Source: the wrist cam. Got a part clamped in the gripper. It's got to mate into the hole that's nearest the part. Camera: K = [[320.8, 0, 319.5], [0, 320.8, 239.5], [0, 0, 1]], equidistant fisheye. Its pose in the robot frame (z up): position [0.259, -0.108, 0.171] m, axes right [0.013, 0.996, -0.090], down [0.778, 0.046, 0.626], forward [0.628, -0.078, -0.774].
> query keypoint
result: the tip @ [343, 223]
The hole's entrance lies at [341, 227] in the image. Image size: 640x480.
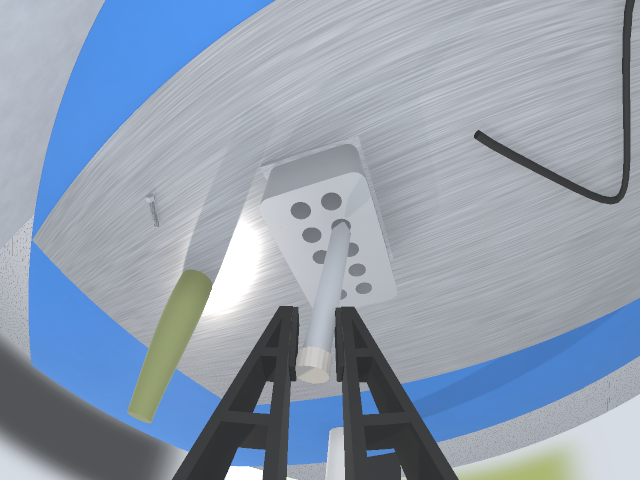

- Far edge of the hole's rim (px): [341, 234]
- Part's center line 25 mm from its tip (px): [336, 256]
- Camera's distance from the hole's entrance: 16.3 cm
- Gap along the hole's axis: 3 mm
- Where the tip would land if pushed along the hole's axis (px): [342, 220]
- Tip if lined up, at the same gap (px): [341, 229]
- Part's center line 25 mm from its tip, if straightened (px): [346, 256]
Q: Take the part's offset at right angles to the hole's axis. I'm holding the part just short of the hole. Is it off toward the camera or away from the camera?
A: It's off toward the camera.
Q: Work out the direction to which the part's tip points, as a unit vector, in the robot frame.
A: [0.03, 0.08, -1.00]
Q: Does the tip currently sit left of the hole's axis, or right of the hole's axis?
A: Right
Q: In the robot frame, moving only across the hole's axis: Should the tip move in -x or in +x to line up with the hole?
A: +x
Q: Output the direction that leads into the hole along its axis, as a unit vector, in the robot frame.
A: [0.03, -0.09, -1.00]
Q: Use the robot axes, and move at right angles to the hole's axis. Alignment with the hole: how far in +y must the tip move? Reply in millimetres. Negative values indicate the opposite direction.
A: -1
